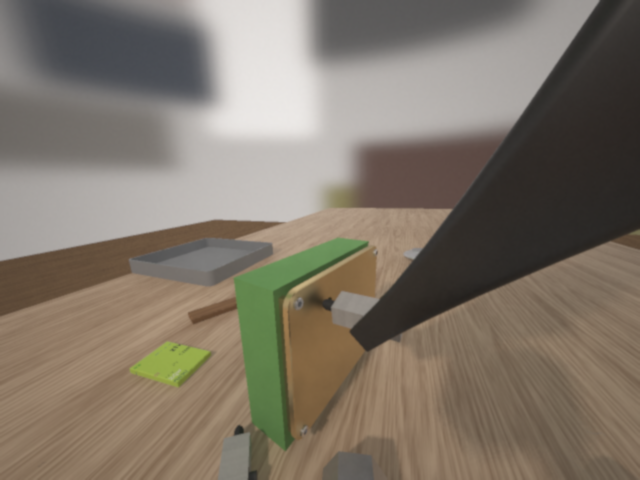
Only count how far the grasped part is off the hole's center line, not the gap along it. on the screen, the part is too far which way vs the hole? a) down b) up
a
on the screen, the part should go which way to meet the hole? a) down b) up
b
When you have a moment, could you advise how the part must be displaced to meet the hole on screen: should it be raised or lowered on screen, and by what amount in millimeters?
Raised, 1.4 mm
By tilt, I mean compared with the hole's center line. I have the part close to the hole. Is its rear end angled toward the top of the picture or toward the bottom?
Top
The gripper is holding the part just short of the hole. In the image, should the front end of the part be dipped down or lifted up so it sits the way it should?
up
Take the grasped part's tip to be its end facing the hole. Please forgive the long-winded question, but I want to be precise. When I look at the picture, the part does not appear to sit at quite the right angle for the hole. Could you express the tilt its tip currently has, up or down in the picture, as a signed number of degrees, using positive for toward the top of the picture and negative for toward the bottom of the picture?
-4°
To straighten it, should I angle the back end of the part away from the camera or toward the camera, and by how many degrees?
Toward the camera, 6 degrees
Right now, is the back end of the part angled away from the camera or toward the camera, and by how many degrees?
Away from the camera, 6 degrees
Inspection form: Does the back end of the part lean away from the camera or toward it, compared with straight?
The back end leans 6° away from the camera.
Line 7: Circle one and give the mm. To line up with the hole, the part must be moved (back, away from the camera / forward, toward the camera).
Back, away from the camera, 5.6 mm
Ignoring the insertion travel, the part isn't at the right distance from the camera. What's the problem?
It's too close to the camera.
